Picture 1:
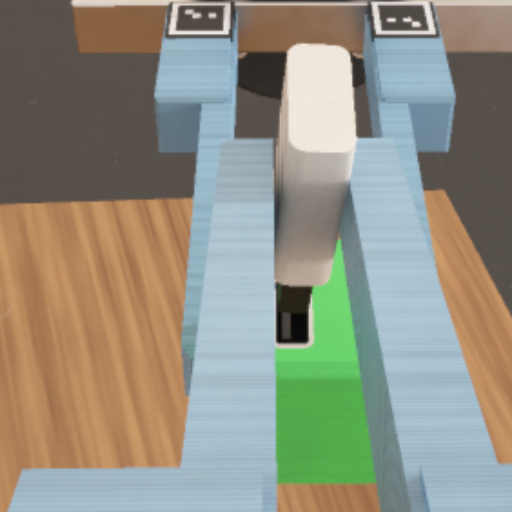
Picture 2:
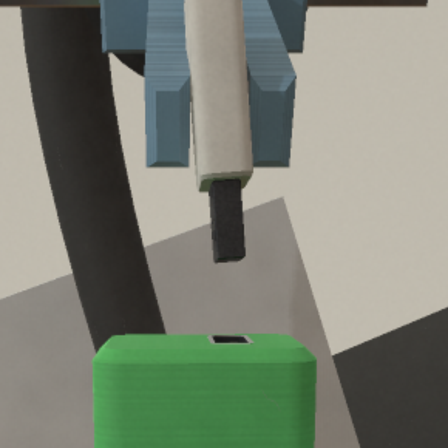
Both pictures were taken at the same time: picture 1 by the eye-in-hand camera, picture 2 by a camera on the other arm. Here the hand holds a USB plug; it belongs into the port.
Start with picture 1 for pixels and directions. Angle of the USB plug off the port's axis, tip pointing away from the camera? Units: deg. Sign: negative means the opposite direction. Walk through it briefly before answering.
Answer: Tip at [292, 279]
30 mm back along its center line: [312, 153]
If it were straight, that would be at [295, 142]
The difference has a component of 9.6 px nearer to the camera
At about 5.52 px/mm, that's 9.6 / 5.52 = 1.7 mm
Its tail end leans asin(1.7 / 30) = 3° that way, so its tip points further from the camera
So: 3

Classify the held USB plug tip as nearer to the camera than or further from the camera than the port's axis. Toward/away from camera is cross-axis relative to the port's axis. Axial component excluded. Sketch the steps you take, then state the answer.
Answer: Picture 1: tip at [292, 279], port at [291, 310]
Picture 2: tip at [229, 260], port at [229, 339]
Let g be the gap along the axis, d the offset away from picture 1's camera, and s the offset to the right in picture 1
s ≈ 0.0 mm
In picture 1 it looks 4.6 mm out along the axis: 0.57 g + 0.82 d = 4.6
In picture 2 it looks 12.7 mm out along the axis: 1.0 g - 0.1 d = 12.7
Solving: g = 12.4 mm, d = -3.0 mm
So: Nearer

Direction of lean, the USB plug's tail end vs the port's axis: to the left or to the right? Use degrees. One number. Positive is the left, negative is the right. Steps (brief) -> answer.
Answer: Tip at [292, 279]
30 mm back along its center line: [312, 153]
If it were straight, that would be at [295, 142]
The difference has a component of 16.9 px to the right
At about 7.59 px/mm, that's 16.9 / 7.59 = 2.2 mm
Its tail end leans asin(2.2 / 30) = 4° that way, so its tip points to the left
So: -4
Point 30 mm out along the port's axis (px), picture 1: [294, 187]
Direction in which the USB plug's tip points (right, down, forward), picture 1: [-0.08, 0.68, 0.73]
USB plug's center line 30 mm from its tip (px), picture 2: [215, 66]
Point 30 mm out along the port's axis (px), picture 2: [230, 145]
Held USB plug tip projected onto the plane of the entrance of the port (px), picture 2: [228, 337]
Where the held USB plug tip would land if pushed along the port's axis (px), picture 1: [291, 326]
